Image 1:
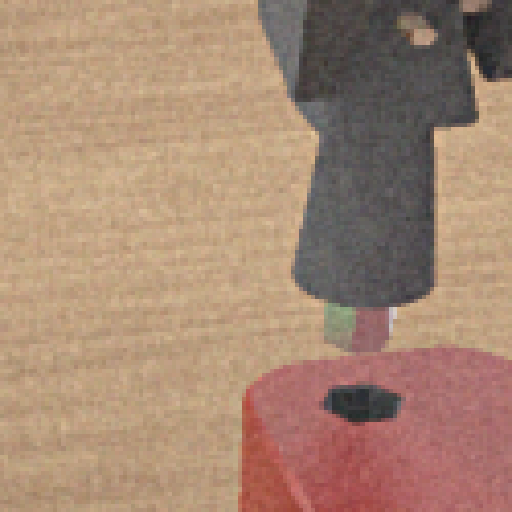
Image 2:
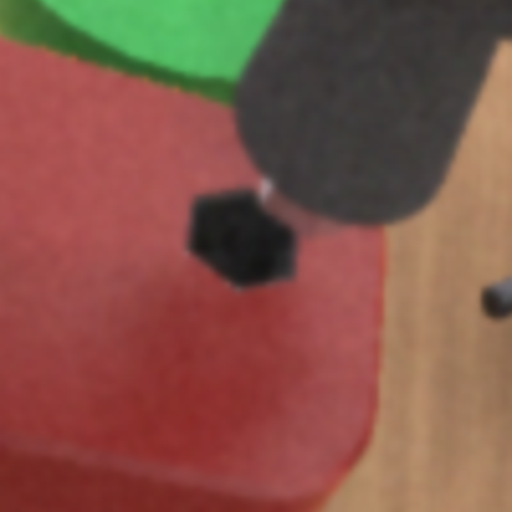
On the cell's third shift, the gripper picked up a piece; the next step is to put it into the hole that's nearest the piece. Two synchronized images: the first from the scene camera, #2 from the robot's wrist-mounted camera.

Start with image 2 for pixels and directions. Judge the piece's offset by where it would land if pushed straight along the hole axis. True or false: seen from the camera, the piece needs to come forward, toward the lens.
True
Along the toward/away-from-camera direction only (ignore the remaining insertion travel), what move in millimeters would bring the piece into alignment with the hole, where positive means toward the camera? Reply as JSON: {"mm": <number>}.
{"mm": 0.9}
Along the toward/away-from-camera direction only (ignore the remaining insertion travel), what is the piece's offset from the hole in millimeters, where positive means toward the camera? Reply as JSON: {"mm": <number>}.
{"mm": -0.9}
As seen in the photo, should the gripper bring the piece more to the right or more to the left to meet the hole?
It should bring it more to the left.
